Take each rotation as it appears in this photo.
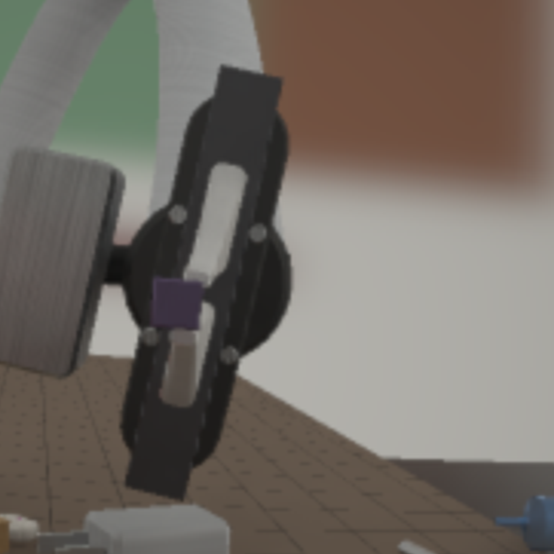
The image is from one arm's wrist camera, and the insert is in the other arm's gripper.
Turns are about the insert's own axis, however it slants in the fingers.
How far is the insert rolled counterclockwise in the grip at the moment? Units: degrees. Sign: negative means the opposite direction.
9
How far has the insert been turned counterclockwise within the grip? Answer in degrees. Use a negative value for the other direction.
9
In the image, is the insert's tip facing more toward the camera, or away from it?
toward
